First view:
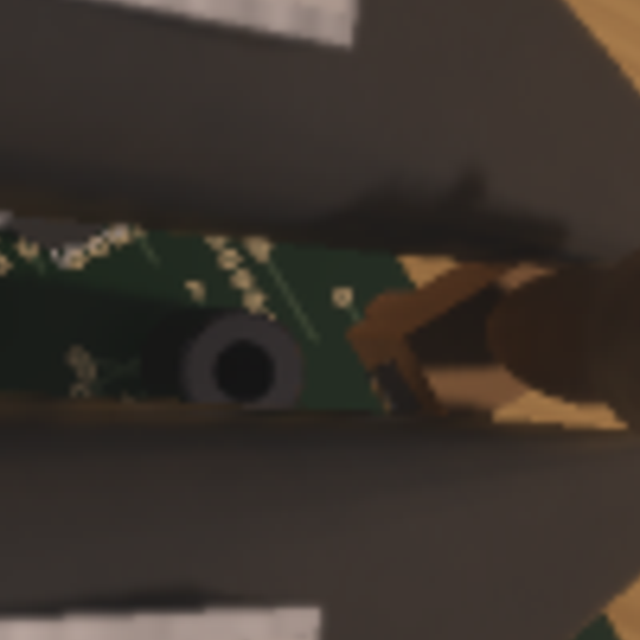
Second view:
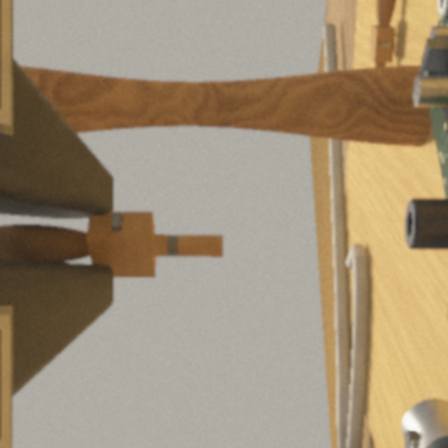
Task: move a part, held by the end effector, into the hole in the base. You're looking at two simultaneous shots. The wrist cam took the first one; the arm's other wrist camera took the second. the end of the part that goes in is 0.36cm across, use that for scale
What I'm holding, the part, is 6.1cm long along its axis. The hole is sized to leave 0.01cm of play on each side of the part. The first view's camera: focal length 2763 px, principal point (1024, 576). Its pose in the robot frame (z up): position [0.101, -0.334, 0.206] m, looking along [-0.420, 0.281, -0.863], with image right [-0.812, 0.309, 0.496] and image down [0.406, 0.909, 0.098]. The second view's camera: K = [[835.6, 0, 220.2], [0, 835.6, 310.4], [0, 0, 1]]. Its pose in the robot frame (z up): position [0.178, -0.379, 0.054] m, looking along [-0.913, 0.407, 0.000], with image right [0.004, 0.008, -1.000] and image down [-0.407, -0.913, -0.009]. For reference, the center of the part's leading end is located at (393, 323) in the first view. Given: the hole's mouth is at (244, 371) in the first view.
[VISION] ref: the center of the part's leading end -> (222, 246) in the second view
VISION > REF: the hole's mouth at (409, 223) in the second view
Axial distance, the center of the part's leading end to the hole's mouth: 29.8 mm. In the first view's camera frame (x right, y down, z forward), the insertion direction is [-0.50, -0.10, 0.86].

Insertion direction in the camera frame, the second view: [1.00, 0.01, 0.00]
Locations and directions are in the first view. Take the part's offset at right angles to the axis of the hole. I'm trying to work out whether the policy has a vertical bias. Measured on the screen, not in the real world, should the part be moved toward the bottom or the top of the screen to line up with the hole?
Bottom
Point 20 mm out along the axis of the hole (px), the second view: (284, 222)
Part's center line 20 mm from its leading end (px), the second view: (98, 244)
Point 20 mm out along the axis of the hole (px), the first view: (329, 383)
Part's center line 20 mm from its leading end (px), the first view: (513, 331)
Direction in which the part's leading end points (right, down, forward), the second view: [1.00, 0.01, 0.00]
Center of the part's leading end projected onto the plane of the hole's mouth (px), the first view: (257, 314)
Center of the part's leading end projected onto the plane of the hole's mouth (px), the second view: (408, 247)
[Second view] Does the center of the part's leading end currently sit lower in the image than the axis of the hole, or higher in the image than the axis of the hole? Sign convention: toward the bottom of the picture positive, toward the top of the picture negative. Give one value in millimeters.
3.8
